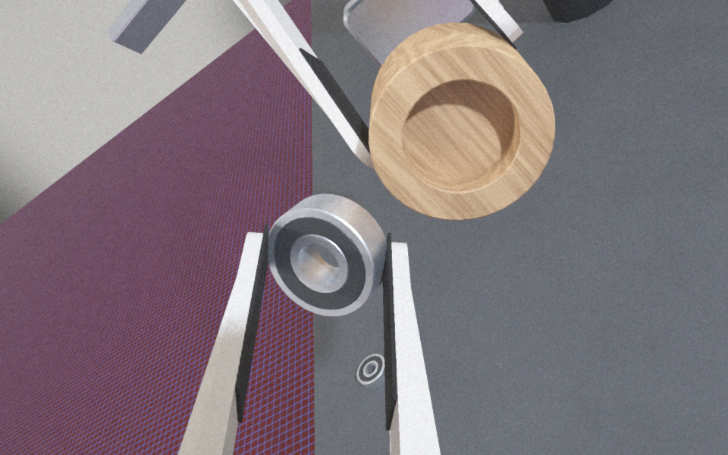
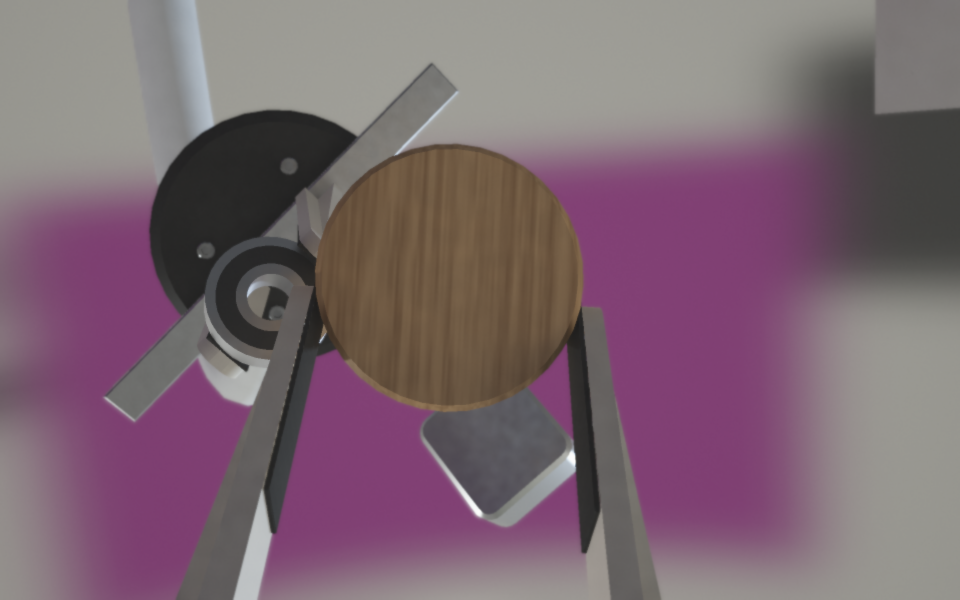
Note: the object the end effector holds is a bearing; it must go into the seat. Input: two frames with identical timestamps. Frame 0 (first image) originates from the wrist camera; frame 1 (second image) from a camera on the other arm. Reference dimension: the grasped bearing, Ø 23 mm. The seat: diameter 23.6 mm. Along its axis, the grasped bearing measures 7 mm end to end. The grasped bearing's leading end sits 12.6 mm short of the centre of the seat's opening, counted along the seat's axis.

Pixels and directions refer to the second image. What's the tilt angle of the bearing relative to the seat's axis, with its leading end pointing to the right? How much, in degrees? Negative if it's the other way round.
+15.1

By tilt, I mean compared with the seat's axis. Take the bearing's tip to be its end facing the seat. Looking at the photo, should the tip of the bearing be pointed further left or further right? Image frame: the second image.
It should be pointed further left.

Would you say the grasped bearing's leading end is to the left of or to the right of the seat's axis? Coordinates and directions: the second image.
Left

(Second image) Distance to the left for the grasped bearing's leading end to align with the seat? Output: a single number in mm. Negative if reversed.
-31.0

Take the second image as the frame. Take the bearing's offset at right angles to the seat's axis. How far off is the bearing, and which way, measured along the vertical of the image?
2.1 mm toward the bottom

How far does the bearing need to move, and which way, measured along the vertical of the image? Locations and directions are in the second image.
2.1 mm toward the top

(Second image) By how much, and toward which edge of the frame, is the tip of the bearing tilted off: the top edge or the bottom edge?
15.2° toward the top edge

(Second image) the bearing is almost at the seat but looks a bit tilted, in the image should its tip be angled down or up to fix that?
its tip should be angled down.

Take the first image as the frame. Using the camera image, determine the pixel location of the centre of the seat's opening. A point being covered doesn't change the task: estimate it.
(461, 138)

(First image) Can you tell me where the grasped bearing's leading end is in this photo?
(335, 248)

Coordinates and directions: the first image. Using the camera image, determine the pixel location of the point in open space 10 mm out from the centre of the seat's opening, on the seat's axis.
(466, 157)

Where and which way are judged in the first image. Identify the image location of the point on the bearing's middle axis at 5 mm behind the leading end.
(324, 259)

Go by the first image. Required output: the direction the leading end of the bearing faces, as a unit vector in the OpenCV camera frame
[0.40, -0.40, 0.82]

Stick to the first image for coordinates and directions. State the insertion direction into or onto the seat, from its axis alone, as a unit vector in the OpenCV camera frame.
[0.03, -0.47, 0.88]

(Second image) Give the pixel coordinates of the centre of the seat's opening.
(446, 283)

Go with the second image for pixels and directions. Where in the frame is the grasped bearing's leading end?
(272, 296)

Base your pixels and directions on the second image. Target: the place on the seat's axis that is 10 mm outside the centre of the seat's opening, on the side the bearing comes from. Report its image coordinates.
(445, 285)

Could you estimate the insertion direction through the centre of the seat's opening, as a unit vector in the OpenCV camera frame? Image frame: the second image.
[0.06, -0.02, -1.00]

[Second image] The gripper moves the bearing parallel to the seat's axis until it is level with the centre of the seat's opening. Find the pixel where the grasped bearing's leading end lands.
(258, 295)

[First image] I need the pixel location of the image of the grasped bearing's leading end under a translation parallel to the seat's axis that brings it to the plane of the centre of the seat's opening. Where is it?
(339, 219)

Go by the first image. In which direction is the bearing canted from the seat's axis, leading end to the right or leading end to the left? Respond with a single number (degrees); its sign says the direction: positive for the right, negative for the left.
+21.5

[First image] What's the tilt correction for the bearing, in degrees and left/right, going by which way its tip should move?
21.5° left

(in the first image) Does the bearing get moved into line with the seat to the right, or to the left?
right

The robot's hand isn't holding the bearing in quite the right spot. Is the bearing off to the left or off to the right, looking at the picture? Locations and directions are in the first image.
It's off to the left.
